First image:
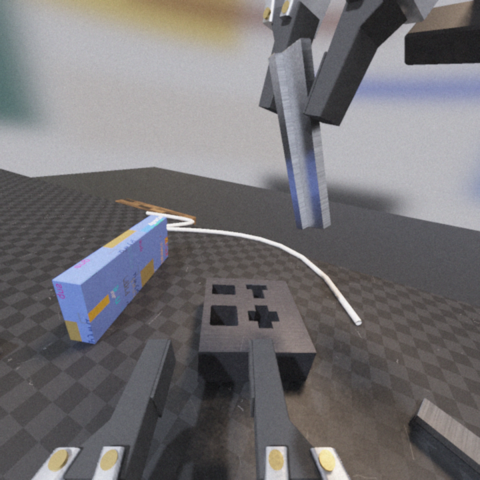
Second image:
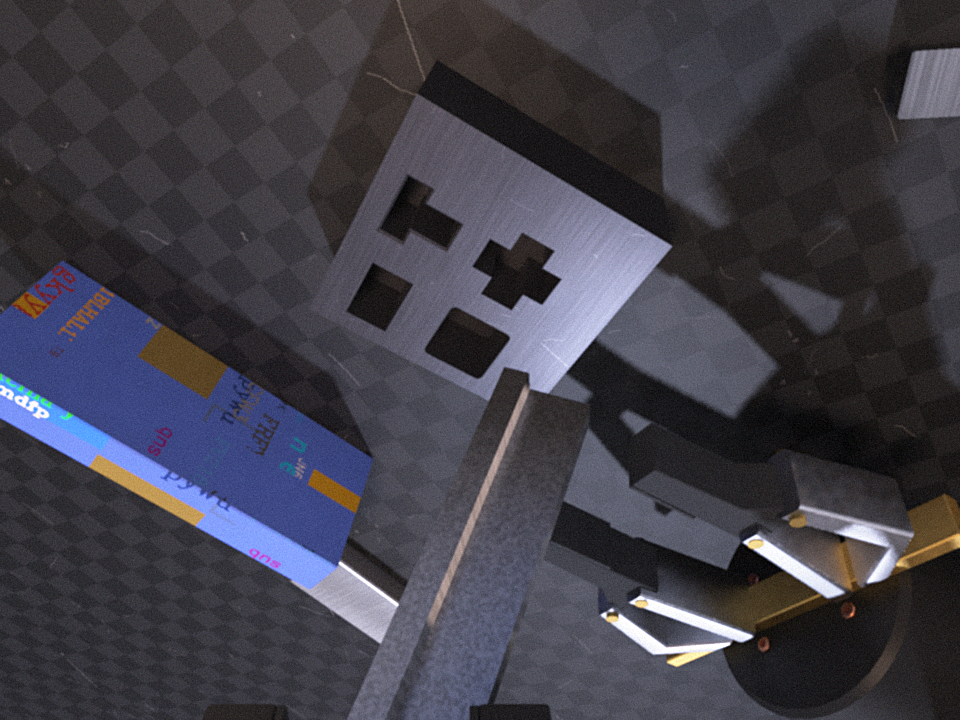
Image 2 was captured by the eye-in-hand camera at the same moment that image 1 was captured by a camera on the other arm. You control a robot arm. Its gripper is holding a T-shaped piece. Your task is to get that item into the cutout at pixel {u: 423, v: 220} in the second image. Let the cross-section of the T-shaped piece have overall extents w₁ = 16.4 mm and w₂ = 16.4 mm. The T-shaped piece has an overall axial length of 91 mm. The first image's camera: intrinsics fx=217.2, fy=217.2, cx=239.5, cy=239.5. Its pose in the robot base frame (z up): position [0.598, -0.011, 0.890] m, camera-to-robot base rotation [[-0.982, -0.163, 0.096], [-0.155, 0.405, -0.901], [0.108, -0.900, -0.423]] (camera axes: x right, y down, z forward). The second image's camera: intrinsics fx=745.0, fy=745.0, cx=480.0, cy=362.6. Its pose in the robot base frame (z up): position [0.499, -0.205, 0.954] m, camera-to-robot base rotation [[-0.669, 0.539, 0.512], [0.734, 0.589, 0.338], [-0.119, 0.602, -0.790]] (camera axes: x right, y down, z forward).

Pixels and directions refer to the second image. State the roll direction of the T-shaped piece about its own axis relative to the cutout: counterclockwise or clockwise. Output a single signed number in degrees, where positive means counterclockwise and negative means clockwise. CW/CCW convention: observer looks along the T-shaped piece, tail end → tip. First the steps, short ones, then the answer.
Across its tip, its midline runs from [509, 391] to [587, 412]
Matched to the cutout, that would run from [513, 381] to [581, 422]
So it's rolled about 30° counterclockwise
Answer: 30
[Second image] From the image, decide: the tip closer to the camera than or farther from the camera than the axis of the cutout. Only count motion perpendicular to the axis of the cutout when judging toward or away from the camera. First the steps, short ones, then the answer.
The second image: tip at [548, 402], cutout at [423, 220]
The first image: tip at [315, 225], cutout at [257, 290]
Let g be the gap along the axis, d the offset away from the second image's camera, and s the offset to the right in the second image
s ≈ 36.5 mm
In the second image it looks 22.0 mm out along the axis: 0.48 g + 0.86 d - 0.16 s = 22.0
In the first image it looks 45.8 mm out along the axis: 0.79 g - 0.32 d - 0.51 s = 45.8
Solving: g = 77.2 mm, d = -10.7 mm
Answer: Closer
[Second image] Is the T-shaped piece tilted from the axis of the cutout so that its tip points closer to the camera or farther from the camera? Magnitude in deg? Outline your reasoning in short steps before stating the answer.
If it were straight, the T-shaped piece would be seen about 40° from end-on
It's seen about 57° from end-on
Its tail end leans 57 - 40 = 17° farther from the camera, so its tip points closer to the camera
Answer: 17 deg closer
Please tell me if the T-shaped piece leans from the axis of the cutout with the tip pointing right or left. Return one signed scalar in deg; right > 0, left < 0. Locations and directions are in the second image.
11
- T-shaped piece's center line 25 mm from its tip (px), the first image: [310, 186]
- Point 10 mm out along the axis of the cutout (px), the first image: [259, 281]
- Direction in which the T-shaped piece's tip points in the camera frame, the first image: [0.25, 0.90, 0.36]
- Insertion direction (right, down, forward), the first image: [-0.11, 0.90, 0.42]
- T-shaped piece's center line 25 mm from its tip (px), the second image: [503, 517]
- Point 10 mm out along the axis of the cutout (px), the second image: [416, 237]
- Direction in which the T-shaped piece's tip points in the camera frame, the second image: [0.35, -0.75, 0.56]
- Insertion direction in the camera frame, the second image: [0.12, -0.60, 0.79]
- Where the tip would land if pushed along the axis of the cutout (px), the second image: [561, 218]
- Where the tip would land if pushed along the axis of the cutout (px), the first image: [290, 318]
